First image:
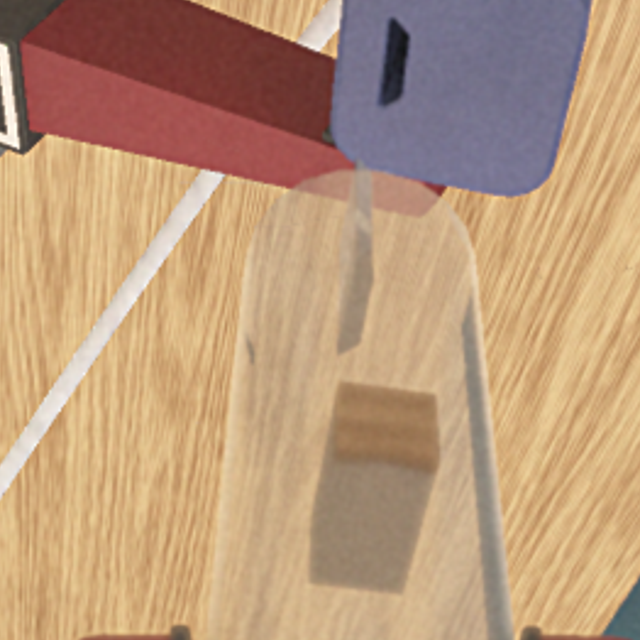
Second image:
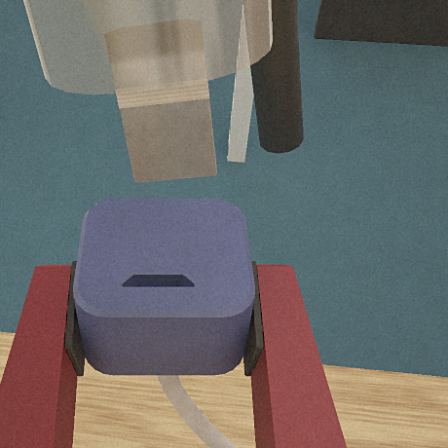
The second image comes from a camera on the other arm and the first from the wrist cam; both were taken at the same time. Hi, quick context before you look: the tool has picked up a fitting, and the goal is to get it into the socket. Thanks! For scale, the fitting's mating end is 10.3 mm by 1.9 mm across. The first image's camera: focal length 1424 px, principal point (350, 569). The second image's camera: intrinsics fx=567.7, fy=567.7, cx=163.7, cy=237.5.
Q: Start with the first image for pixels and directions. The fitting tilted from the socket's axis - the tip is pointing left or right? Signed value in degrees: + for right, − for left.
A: -9

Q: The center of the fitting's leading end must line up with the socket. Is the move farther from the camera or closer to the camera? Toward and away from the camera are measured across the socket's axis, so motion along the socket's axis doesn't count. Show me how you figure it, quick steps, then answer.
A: The first image: tip at (356, 203), socket at (394, 66)
The second image: tip at (176, 175), socket at (158, 279)
Let g be the gap along the axis, d the offset away from the first image's camera, and s the offset to the right in the first image
s ≈ 0.3 mm
In the first image it looks 13.2 mm out along the axis: 0.57 g + 0.82 d = 13.2
In the second image it looks 12.8 mm out along the axis: 0.64 g - 0.12 d + 0.76 s = 12.8
Solving: g = 20.0 mm, d = 2.2 mm
Answer: closer

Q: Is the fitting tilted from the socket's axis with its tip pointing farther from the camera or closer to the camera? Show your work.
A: If it were straight, the fitting would be seen about 40° from end-on
It's seen about 31° from end-on
Its tail end leans 40 - 31 = 9° closer to the camera, so its tip points farther from the camera
Answer: farther

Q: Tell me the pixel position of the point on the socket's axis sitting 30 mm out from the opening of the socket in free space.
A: (339, 250)

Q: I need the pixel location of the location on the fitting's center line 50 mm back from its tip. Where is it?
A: (355, 559)

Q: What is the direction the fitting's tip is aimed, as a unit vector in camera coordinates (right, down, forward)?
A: [0.00, -0.71, 0.70]

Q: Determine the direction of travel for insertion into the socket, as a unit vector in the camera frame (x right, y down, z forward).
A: [0.19, -0.78, 0.59]

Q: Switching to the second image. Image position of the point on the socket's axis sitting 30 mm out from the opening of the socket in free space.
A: (156, 105)

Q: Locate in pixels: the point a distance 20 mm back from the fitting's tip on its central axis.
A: (150, 8)

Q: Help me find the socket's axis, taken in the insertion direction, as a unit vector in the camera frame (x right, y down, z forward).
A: [0.00, 0.70, 0.72]

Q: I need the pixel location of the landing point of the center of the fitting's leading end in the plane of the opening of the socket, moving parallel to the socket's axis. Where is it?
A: (174, 279)

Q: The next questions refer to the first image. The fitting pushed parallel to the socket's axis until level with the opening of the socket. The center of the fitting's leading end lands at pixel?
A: (391, 85)
